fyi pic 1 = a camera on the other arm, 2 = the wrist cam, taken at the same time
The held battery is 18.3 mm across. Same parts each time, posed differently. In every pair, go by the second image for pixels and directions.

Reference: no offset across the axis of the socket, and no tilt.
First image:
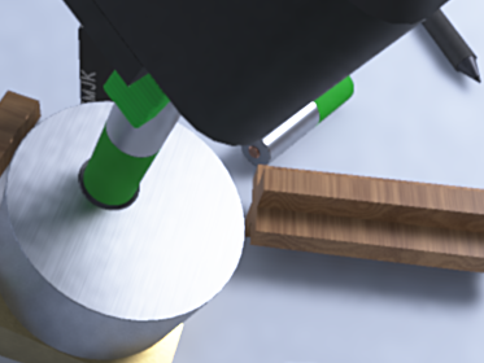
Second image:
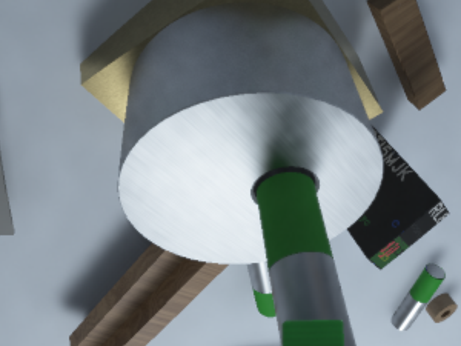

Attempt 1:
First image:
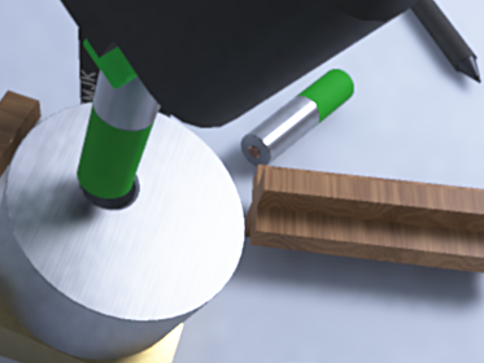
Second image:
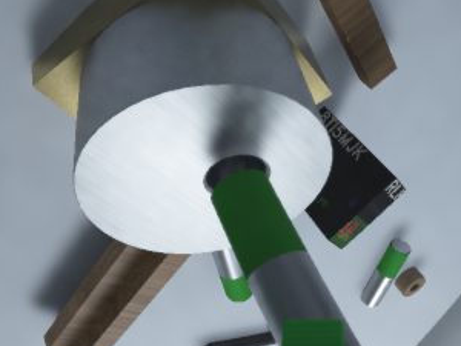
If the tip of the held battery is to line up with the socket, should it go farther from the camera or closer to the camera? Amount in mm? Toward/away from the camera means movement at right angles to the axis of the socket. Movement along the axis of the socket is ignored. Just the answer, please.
Farther, 6 mm
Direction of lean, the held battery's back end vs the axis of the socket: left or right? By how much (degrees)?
Right, 10 deg
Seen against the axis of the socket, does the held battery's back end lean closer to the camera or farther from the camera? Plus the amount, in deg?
Farther, 5 deg
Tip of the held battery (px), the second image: [239, 188]
